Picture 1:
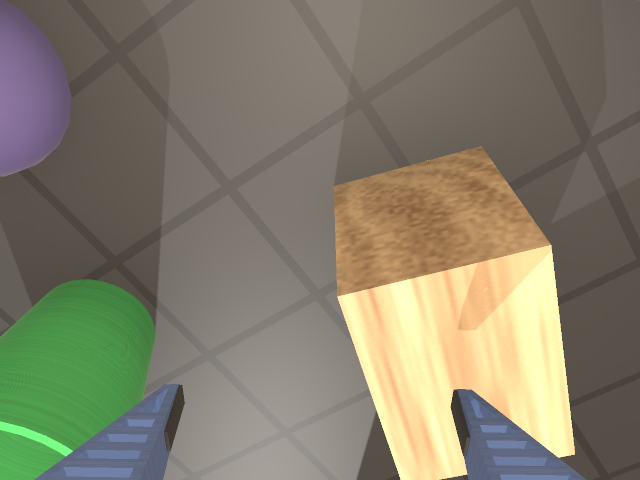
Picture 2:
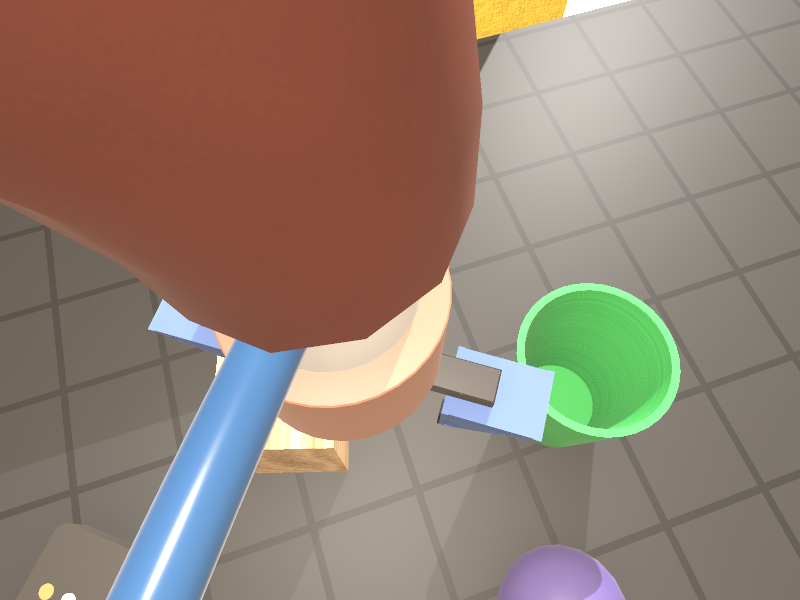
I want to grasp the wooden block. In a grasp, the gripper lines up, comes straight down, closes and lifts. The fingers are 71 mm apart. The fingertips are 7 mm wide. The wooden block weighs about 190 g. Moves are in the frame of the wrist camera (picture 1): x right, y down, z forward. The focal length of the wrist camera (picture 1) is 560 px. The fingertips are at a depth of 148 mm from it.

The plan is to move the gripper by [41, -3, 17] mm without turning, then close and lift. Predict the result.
It's held firmly, and lifts cleanly.

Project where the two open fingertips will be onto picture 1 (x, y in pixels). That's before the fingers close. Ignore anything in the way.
[336, 368] and [577, 372]

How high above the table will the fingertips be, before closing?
67 mm
